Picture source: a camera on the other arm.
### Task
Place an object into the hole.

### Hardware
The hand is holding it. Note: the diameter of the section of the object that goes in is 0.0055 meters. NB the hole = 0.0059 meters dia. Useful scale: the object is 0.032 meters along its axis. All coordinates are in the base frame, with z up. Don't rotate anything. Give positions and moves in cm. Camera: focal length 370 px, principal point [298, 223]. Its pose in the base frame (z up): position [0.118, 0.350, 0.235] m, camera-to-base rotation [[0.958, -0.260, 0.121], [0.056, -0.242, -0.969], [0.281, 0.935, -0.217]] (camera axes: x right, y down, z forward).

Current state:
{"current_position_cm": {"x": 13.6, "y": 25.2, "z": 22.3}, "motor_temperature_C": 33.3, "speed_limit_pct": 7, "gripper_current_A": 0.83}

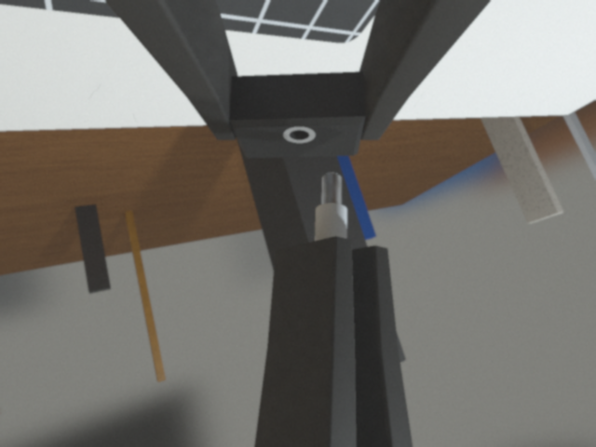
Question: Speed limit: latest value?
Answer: 7%
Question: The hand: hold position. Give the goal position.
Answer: {"x": 13.6, "y": 25.2, "z": 22.3}
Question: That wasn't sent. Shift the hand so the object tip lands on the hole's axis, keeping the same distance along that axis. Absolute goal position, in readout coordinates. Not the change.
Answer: {"x": 12.7, "y": 25.5, "z": 22.0}
